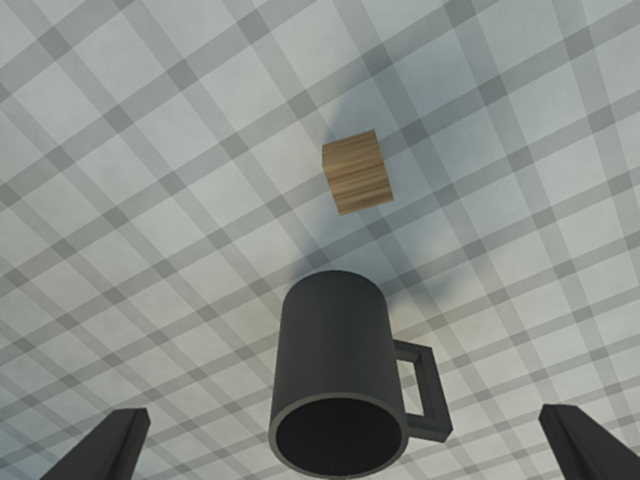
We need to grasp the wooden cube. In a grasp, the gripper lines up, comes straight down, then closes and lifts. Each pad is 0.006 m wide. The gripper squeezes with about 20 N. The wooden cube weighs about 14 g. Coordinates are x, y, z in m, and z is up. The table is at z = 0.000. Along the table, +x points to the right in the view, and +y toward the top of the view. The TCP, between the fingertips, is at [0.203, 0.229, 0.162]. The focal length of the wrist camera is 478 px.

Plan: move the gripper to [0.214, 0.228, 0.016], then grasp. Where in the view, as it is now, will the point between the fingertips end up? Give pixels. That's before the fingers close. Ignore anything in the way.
[353, 172]

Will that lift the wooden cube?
Yes.

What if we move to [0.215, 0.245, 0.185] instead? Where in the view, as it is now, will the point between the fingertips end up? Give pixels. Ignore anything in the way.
[410, 456]

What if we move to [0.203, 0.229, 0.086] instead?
[336, 244]
